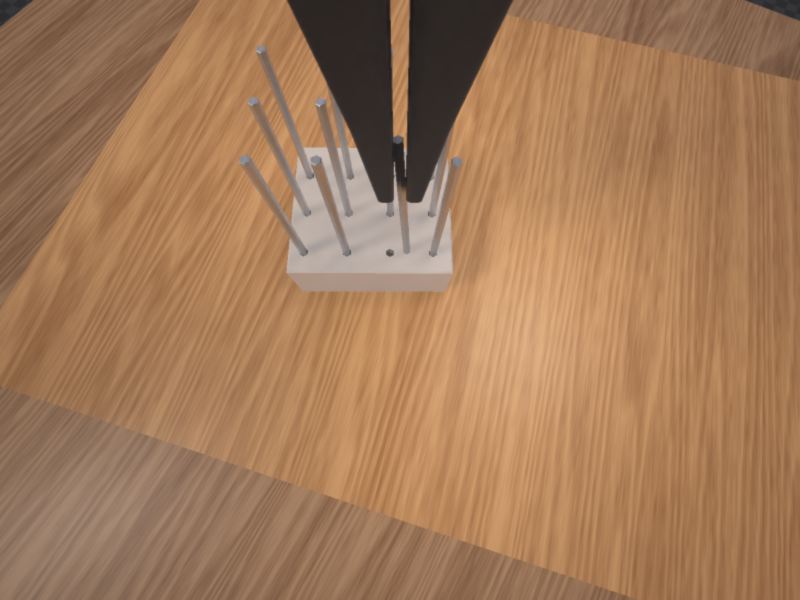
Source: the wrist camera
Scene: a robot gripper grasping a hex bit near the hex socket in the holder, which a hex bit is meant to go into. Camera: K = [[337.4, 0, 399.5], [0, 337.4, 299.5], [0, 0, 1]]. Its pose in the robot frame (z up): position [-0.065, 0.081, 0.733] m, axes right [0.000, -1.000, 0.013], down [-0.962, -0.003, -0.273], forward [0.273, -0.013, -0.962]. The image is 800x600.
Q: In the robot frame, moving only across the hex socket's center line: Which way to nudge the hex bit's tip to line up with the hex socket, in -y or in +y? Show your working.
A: Move right ≈ -7.0 mm, along [-0.02, -1.00, 0.00]
Move away from the camera ≈ -0.8 mm, along [1.00, -0.02, 0.00]
y: -7.0 × -1.0 + -0.8 × -0.02 = 7.0 mm
So: +y
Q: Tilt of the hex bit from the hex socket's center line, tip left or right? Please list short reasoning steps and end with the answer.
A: Tip at [406, 251]
50 mm back along its center line: [400, 170]
If it were straight, that would be at [412, 176]
The difference has a component of 12.5 px left
At about 3.62 px/mm, that's 12.5 / 3.62 = 3.5 mm
Its back end leans asin(3.5 / 50) = 4° that way, so its tip points right
So: right
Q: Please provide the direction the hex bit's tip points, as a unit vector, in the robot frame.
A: [-0.04, -0.07, -1.00]
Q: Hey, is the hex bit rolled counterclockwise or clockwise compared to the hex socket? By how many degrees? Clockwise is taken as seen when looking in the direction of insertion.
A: Can't tell exactly from this view: probably between 19 deg clockwise and 15 deg counterclockwise. A closer look or another angle would help.
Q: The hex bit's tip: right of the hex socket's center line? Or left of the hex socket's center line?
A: right
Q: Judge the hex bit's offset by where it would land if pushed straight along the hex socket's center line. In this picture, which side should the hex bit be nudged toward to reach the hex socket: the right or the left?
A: It should be nudged toward the left.
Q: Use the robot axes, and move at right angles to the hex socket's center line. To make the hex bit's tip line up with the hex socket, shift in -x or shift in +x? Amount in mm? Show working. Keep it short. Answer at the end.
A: Move right ≈ -7.0 mm, along [-0.02, -1.00, 0.00]
Move away from the camera ≈ -0.8 mm, along [1.00, -0.02, 0.00]
x: -7.0 × -0.02 + -0.8 × 1.0 = -0.7 mm
So: -x, 0.7 mm
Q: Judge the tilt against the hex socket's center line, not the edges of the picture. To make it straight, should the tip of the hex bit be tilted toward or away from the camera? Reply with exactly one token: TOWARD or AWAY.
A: AWAY
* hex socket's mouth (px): [390, 252]
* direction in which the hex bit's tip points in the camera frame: [0.06, 0.31, 0.95]
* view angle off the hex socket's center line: 24 deg
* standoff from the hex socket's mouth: 0.3 mm
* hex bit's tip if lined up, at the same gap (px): [390, 252]
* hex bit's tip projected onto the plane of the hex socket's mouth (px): [406, 251]
